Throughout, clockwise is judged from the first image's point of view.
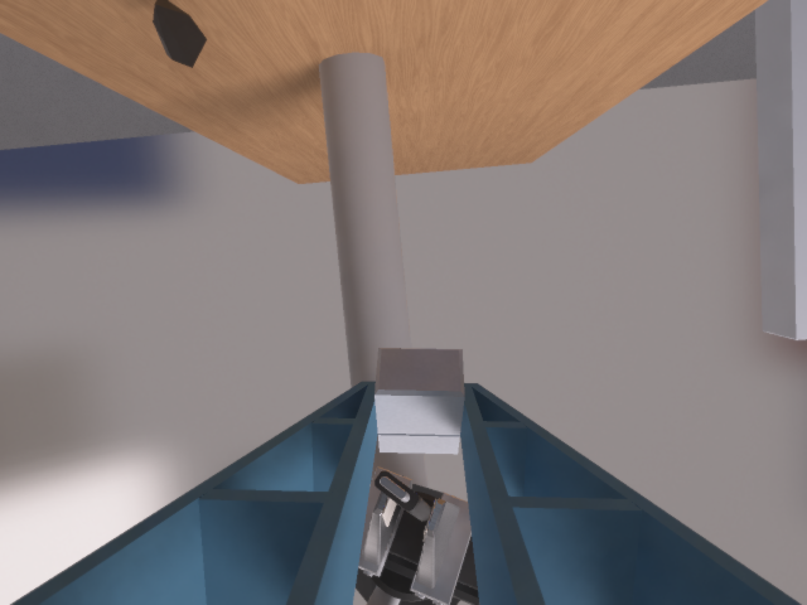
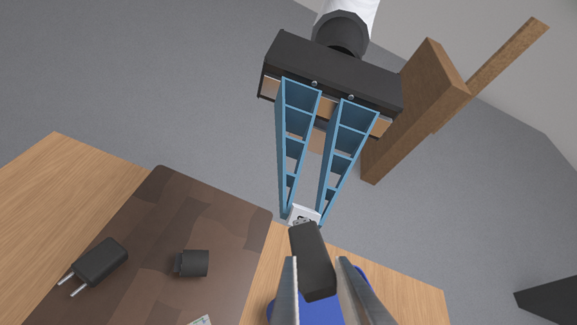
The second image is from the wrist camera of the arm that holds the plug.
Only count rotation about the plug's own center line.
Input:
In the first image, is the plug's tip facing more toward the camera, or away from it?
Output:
Toward
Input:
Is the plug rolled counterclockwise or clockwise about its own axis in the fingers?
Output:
Clockwise
